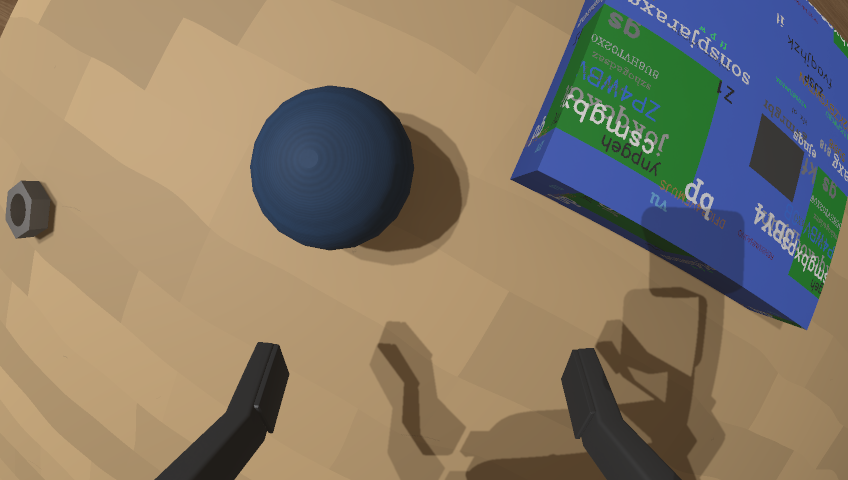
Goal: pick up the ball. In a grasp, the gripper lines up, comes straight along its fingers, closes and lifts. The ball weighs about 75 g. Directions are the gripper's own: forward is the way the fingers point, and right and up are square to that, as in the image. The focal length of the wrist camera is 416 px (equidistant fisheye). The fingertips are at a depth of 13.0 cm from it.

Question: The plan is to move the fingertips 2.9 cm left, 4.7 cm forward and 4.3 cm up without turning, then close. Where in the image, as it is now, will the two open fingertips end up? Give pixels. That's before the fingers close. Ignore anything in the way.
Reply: (227, 180) and (479, 179)

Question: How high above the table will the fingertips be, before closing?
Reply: 4.1 cm

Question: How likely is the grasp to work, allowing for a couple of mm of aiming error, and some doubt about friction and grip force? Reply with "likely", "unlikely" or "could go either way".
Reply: likely

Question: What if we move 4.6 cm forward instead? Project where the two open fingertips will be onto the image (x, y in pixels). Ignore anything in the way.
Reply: (313, 273) and (540, 277)

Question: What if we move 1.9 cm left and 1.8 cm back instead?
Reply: (217, 395) and (517, 412)
